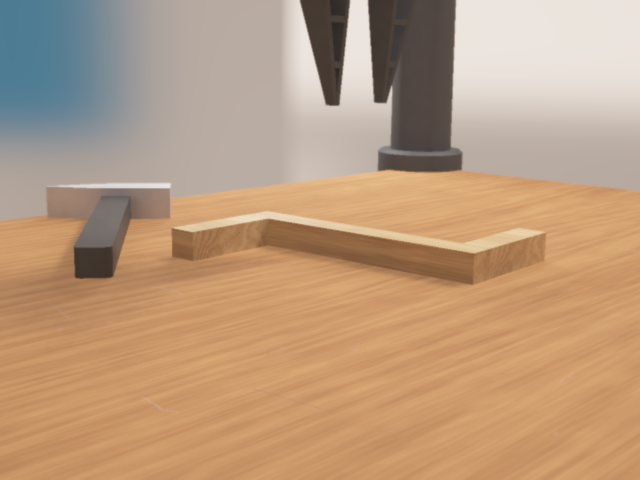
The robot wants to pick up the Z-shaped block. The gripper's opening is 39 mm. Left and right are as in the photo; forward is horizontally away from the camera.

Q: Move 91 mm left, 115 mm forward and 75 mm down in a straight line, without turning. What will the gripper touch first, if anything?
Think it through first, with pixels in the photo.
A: Path of the gripper's tip: (357, 104) to (221, 200)
Height above the table: 91 mm to 16 mm
Nothing is in the way.
Answer: Nothing
